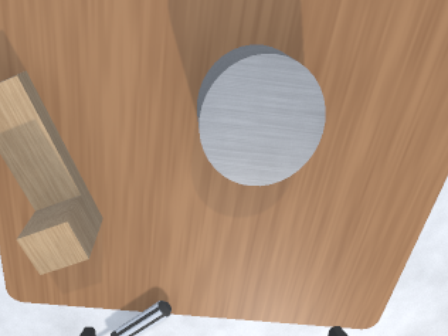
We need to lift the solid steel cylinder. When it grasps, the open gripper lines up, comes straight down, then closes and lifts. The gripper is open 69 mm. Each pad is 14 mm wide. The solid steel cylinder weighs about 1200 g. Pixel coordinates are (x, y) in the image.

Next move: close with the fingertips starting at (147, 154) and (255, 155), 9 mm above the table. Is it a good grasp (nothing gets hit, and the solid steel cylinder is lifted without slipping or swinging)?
No.
